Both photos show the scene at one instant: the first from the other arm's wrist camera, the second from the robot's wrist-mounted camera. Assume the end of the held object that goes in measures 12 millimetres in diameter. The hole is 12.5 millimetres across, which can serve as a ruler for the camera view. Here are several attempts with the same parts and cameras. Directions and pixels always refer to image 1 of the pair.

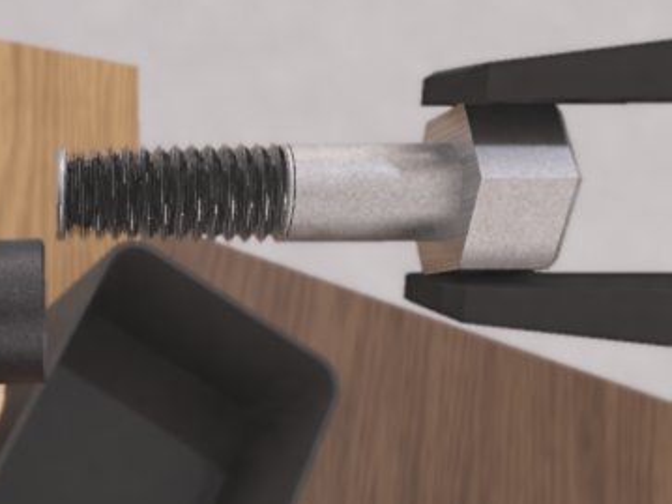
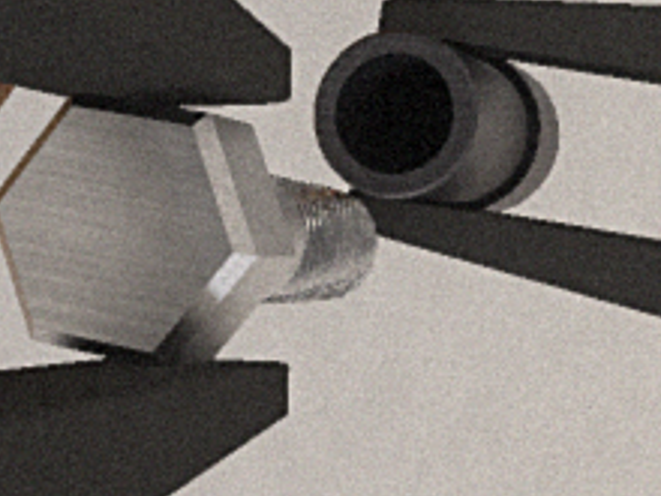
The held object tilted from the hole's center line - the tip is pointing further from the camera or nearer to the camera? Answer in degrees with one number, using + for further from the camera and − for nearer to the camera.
0

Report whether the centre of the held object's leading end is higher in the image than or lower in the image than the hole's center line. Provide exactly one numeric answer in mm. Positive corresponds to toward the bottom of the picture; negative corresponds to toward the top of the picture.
-13.9

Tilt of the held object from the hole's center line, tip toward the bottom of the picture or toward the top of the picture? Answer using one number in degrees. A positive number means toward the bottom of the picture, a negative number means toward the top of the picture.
-2

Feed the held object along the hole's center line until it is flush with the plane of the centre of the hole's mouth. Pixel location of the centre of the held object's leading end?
(42, 194)

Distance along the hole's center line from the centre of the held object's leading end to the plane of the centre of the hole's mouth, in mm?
1.6 mm

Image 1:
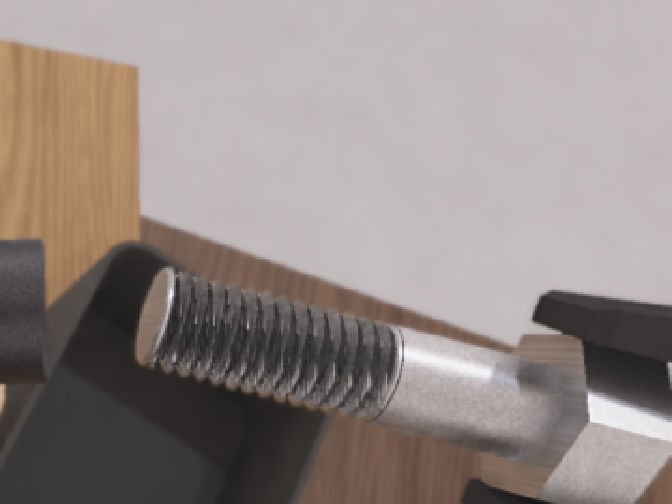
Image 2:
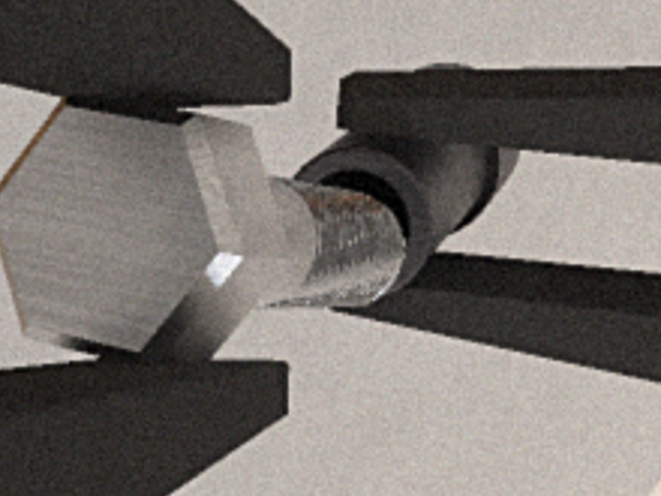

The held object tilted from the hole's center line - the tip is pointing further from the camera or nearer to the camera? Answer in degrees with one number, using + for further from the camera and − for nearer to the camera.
-6

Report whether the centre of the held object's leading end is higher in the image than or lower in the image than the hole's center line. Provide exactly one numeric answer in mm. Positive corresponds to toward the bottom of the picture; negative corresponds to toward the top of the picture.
0.8

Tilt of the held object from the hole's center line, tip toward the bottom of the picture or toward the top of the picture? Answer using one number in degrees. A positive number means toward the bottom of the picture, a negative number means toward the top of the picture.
-16

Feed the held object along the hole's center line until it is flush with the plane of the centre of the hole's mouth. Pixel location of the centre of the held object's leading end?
(45, 317)

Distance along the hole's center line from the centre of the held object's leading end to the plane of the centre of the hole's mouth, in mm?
12.0 mm

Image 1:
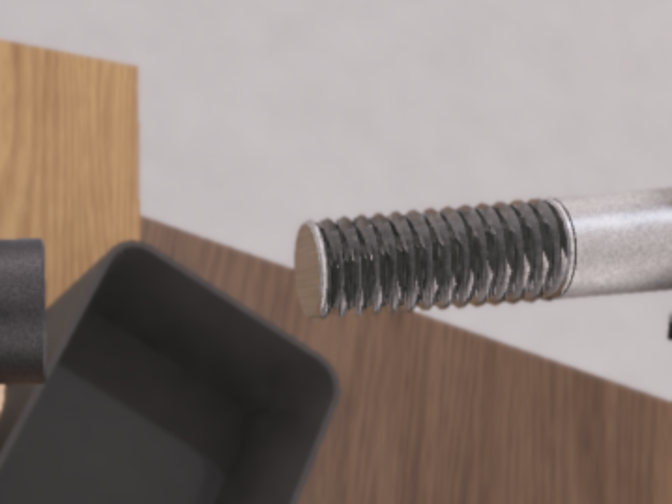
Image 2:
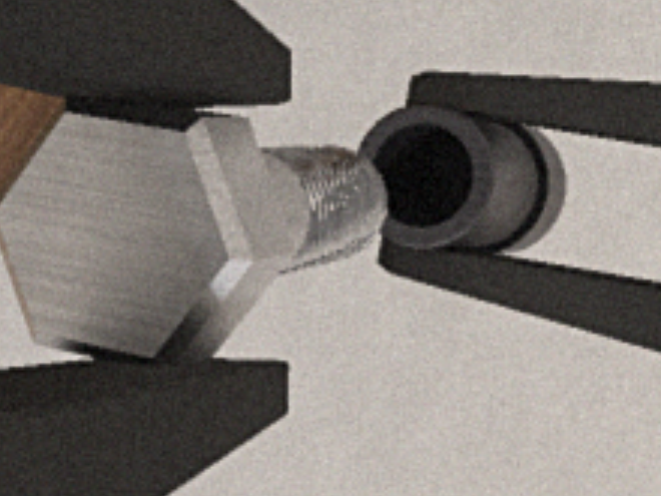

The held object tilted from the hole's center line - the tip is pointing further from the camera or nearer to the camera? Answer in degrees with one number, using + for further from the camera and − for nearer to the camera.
0

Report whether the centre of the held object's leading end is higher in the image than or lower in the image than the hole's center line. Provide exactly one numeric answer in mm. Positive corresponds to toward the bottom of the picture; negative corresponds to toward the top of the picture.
-4.0

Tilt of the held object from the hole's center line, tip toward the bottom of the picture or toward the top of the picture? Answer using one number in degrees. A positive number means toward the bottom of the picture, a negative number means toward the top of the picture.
3

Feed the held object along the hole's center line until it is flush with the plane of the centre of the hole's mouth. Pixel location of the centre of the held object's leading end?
(44, 277)

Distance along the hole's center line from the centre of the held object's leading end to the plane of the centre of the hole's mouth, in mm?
30.3 mm

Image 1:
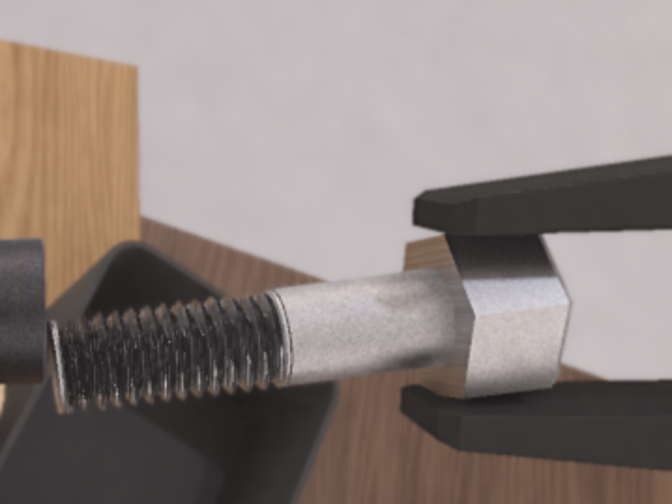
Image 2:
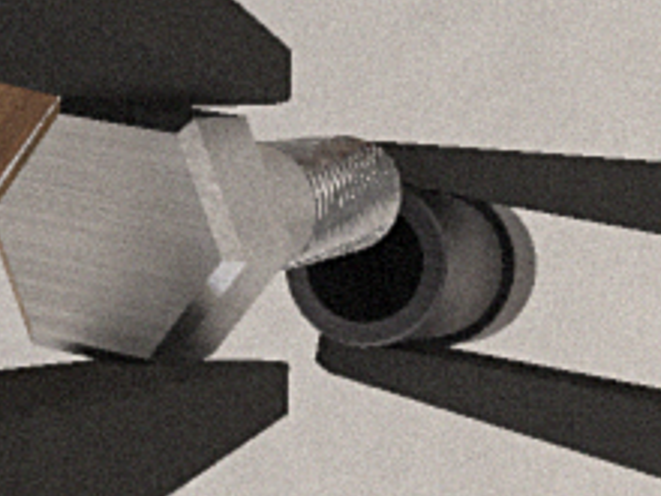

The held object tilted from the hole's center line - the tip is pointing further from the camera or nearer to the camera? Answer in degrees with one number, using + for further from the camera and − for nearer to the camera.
-2

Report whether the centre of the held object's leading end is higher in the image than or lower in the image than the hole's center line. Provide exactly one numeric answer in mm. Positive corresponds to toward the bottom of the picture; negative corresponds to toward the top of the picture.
6.8

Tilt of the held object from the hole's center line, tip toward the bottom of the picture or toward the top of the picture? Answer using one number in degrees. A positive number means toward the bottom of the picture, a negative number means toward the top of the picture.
6

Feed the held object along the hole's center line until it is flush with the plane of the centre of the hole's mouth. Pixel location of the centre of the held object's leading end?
(46, 367)

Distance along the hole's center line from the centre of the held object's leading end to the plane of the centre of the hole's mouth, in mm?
0.8 mm
